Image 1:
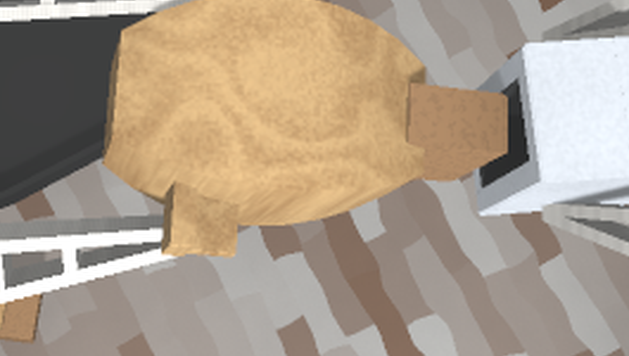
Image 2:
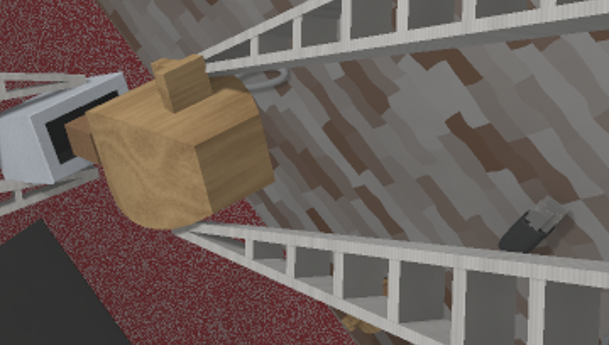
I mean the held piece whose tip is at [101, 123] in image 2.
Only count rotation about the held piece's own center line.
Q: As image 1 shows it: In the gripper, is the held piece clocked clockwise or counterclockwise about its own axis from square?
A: counterclockwise
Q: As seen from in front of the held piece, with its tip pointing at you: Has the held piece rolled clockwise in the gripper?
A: yes
